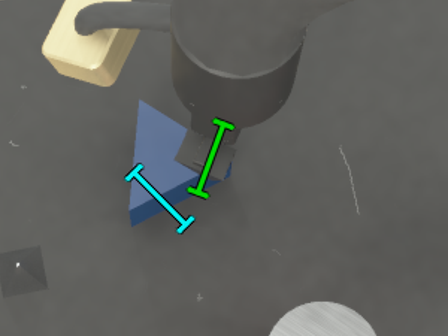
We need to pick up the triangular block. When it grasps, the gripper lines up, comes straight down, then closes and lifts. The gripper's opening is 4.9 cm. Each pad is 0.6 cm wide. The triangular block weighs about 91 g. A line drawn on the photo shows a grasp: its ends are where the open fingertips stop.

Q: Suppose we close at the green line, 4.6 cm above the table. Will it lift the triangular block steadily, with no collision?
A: No
